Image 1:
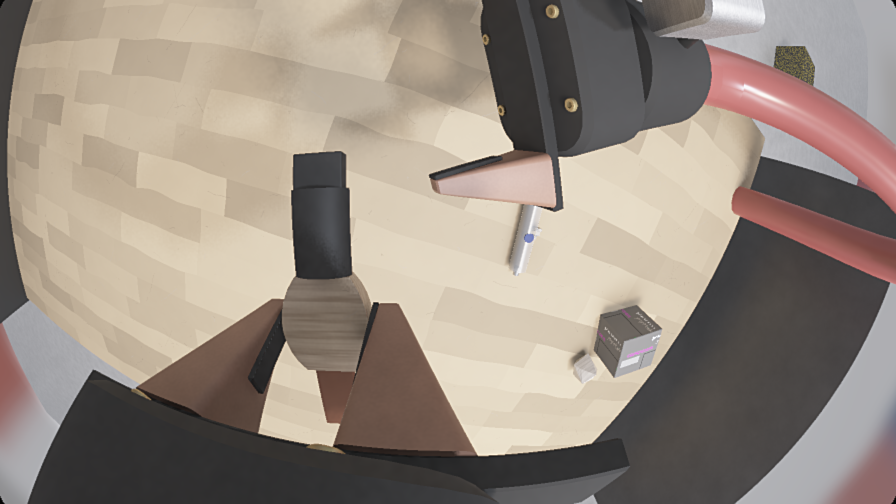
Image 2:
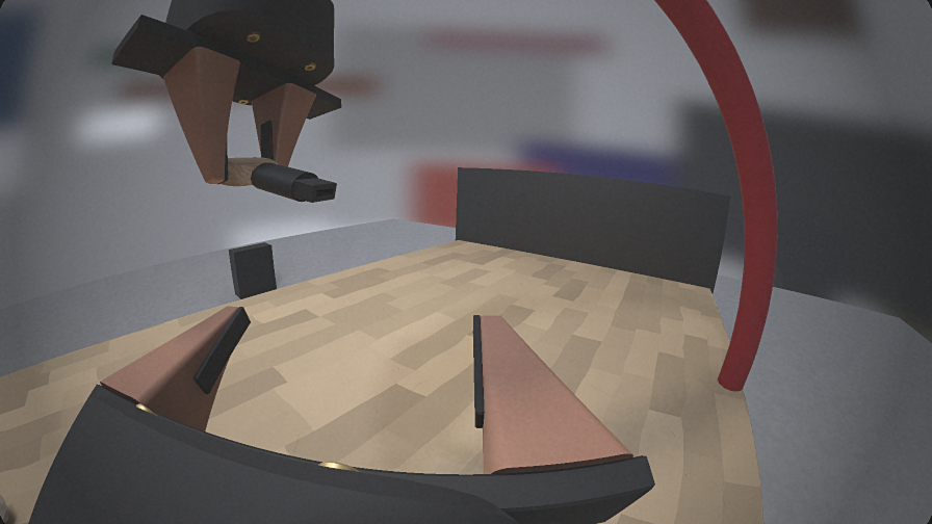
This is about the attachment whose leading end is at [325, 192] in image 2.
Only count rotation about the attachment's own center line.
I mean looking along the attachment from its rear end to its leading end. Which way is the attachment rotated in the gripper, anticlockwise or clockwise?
Clockwise
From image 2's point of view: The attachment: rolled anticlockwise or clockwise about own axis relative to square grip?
Anticlockwise
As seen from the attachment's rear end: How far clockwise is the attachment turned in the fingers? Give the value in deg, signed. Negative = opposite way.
6
